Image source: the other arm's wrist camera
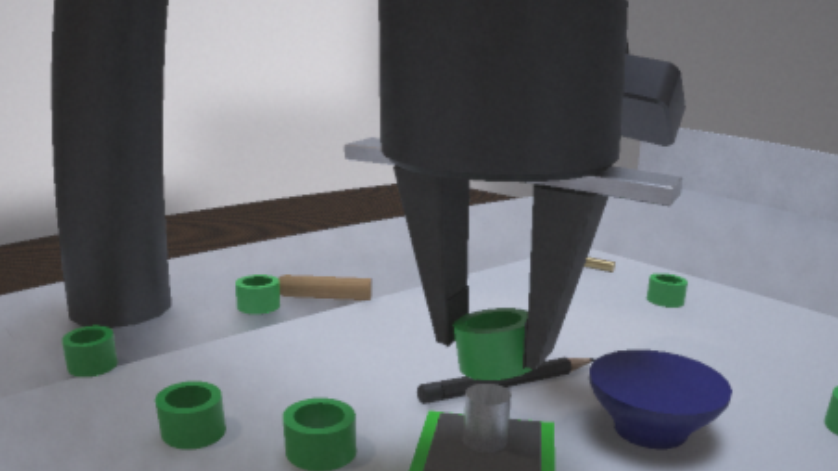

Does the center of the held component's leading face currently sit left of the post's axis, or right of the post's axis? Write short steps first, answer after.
Lower end at (498, 364), post at (488, 393)
Gap along the axis ≈ 13.4 mm
Pushed straight on, it lands at (495, 396)
Its miss has a component of 7.3 px right
Scale that way ≈ 2.57 px/mm
Offset = 7.3 / 2.57 = 2.8 mm
Final answer: Right

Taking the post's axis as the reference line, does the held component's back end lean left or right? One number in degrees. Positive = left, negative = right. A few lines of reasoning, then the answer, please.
Lower end at (498, 364)
10 mm back along its center line: (495, 340)
If it were straight, that would be at (500, 340)
The difference has a component of 4.5 px left
At about 2.68 px/mm, that's 4.5 / 2.68 = 1.7 mm
Its back end leans asin(1.7 / 10) = 10° that way, so its lower end points right
Final answer: 10
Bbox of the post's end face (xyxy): [465, 383, 511, 404]
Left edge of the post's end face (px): (465, 392)
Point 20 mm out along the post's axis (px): (492, 346)
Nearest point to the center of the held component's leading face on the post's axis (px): (491, 362)
